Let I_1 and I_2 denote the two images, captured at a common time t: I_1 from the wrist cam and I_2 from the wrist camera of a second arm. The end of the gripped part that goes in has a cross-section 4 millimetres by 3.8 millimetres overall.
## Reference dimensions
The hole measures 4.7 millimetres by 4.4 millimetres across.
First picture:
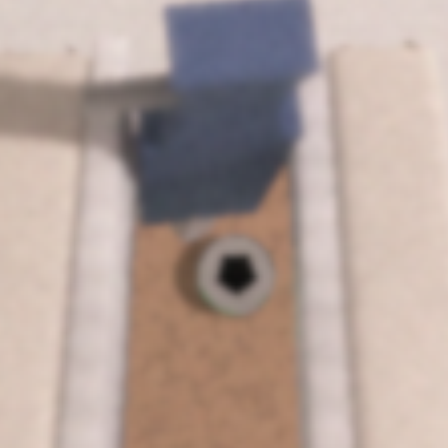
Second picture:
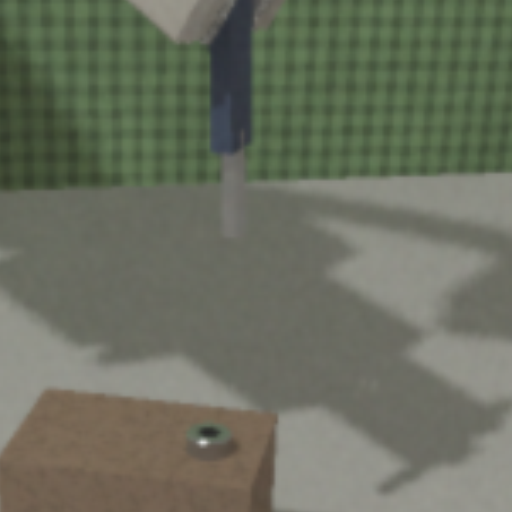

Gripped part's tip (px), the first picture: (188, 218)
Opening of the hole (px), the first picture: (236, 273)
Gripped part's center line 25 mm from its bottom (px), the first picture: (201, 176)
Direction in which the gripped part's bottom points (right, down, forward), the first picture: [-0.09, 0.33, 0.94]
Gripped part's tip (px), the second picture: (233, 234)
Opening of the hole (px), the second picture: (209, 432)
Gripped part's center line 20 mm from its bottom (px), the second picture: (232, 116)
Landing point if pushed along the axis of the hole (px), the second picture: (226, 419)
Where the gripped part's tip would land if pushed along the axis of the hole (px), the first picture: (179, 274)

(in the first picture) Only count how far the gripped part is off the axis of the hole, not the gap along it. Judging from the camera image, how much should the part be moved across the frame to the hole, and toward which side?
6 mm toward the right

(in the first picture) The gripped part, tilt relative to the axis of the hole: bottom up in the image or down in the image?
Up

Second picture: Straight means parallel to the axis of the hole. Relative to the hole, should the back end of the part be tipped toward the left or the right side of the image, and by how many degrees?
Toward the right side, 2 degrees

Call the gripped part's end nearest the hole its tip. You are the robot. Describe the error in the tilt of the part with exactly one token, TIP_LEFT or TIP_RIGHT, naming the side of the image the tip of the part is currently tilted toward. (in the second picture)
TIP_RIGHT
